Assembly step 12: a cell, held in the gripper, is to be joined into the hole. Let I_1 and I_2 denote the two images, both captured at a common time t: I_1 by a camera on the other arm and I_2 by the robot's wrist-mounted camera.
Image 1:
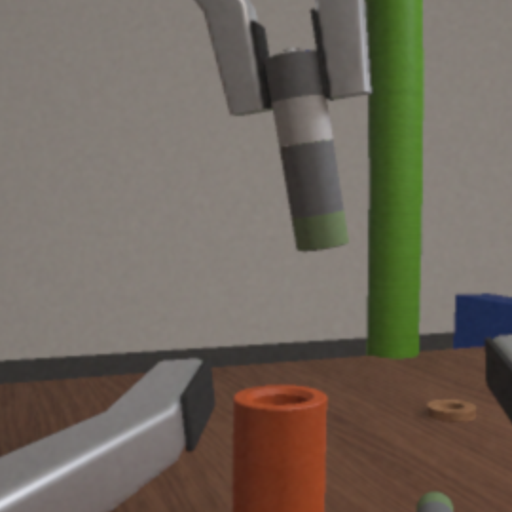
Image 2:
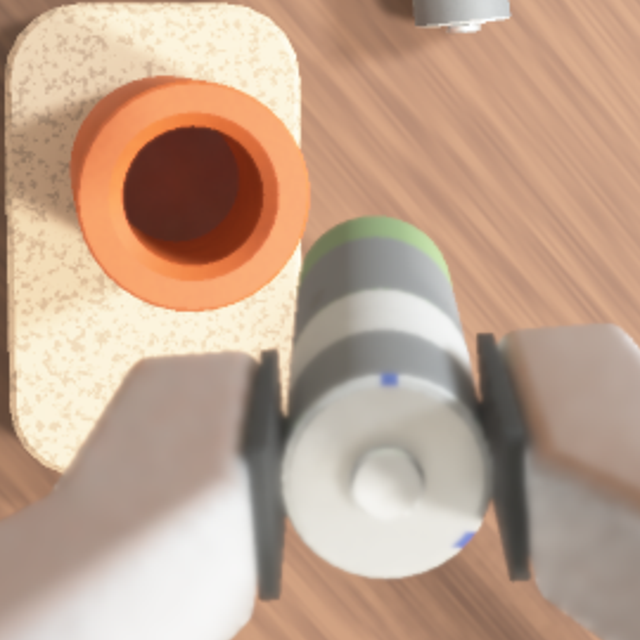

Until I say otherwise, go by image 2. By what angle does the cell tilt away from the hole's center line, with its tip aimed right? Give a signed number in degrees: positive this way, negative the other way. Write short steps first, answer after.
Tip at [373, 289]
50 mm back along its center line: [387, 479]
If it were straight, that would be at [504, 383]
The difference has a component of 114.0 px left
At about 14.75 px/mm, that's 114.0 / 14.75 = 7.7 mm
Its tail end leans asin(7.7 / 50) = 9° that way, so its tip points right
Answer: 9
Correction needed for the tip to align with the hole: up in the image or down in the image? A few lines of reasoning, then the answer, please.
Tip at [373, 289], hole at [194, 196]
Gap along the axis ≈ 43.1 mm
Pushed straight in, it lands at [308, 243]
Its miss has a component of 48.2 px down in the image
Scale that way ≈ 8.64 px/mm
Offset = 48.2 / 8.64 = 5.6 mm
Answer: Up
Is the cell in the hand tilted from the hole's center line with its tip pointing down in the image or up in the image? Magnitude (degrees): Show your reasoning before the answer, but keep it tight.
Tip at [373, 289]
50 mm back along its center line: [387, 479]
If it were straight, that would be at [504, 383]
The difference has a component of 94.3 px down in the image
At about 14.87 px/mm, that's 94.3 / 14.87 = 6.3 mm
Its tail end leans asin(6.3 / 50) = 7° that way, so its tip points up in the image
Answer: 7° up
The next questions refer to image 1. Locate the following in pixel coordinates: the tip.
[323, 247]
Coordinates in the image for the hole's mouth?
[280, 395]
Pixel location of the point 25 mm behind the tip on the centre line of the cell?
[307, 153]
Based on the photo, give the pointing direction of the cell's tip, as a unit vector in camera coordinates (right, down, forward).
[0.15, 0.97, 0.17]
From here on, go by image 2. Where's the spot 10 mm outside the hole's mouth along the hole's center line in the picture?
[201, 203]
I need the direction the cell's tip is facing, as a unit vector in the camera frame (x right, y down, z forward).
[-0.04, -0.18, 0.98]
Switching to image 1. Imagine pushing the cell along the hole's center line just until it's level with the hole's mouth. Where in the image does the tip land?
[319, 404]
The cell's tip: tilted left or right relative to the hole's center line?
Right
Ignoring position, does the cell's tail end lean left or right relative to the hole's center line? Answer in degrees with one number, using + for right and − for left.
-11
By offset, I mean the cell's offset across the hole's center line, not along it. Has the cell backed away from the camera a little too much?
No
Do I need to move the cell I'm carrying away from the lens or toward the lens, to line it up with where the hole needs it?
I need to move it away from the lens.
